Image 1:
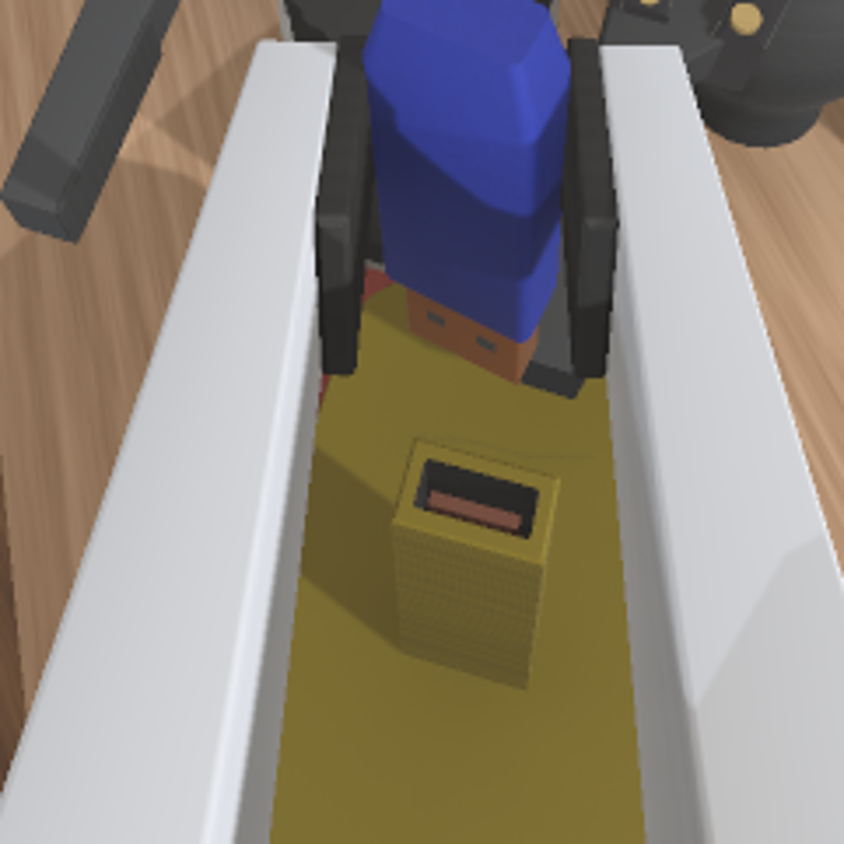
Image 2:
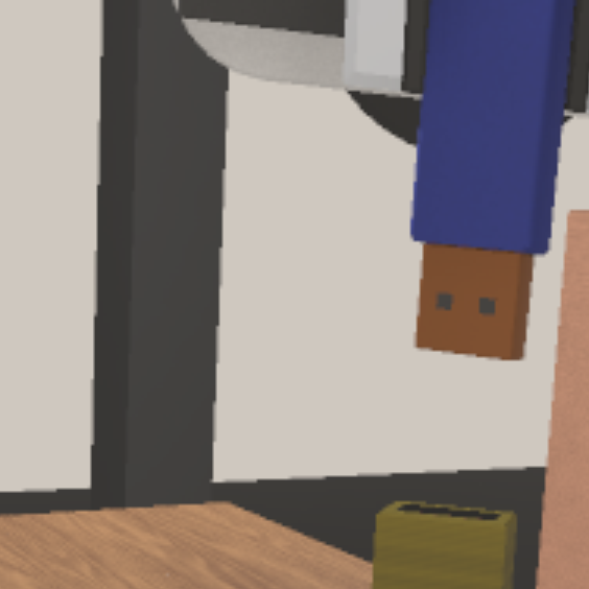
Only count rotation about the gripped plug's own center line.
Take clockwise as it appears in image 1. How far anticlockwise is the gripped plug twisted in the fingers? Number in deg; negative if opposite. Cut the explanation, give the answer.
-27
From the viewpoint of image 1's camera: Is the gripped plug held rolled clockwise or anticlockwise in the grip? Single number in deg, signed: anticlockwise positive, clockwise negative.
-27
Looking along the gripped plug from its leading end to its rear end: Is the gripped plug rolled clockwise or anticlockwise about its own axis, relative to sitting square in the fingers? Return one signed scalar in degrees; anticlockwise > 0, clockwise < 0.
27
